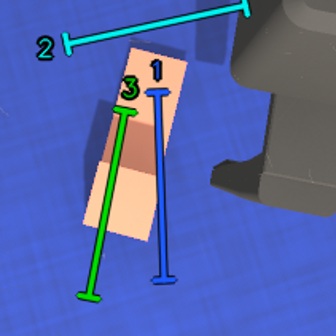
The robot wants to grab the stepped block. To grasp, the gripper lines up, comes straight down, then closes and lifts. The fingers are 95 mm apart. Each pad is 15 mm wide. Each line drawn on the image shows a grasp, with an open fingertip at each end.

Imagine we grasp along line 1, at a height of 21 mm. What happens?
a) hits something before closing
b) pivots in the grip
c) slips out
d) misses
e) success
c
